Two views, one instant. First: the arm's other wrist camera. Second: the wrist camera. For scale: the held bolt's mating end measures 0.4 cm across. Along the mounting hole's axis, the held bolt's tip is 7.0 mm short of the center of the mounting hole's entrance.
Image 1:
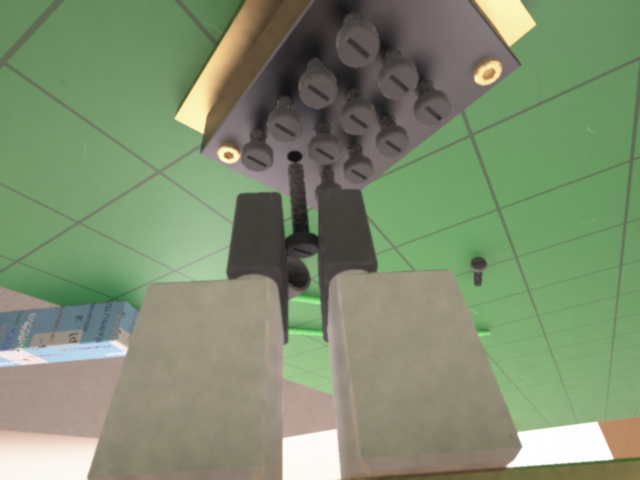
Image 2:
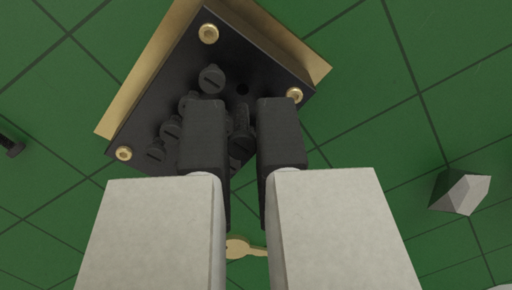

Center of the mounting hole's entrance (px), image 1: [294, 156]
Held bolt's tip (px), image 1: [295, 167]
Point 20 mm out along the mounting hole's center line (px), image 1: [296, 215]
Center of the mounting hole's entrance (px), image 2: [242, 89]
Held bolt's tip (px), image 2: [243, 108]
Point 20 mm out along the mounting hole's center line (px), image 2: [244, 123]
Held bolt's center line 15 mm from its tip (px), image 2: [242, 131]
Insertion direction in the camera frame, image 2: [-0.06, -0.59, 0.80]
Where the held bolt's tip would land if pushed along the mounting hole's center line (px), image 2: [242, 97]
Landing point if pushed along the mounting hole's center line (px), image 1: [294, 148]
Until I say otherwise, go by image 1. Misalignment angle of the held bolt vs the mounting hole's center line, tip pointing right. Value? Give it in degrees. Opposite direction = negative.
-2.3
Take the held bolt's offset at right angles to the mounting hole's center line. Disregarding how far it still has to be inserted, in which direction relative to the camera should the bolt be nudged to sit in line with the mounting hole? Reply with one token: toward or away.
away
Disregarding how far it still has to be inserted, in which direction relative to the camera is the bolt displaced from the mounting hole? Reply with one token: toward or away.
toward
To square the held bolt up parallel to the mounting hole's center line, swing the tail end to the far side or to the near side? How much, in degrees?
Near side, 6.0°
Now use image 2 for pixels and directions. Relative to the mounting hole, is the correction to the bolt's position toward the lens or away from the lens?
Toward the lens
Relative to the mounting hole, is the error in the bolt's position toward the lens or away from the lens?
Away from the lens
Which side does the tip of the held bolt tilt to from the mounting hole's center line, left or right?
Right
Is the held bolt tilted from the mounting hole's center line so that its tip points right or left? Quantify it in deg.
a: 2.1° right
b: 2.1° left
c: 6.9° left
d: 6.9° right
a
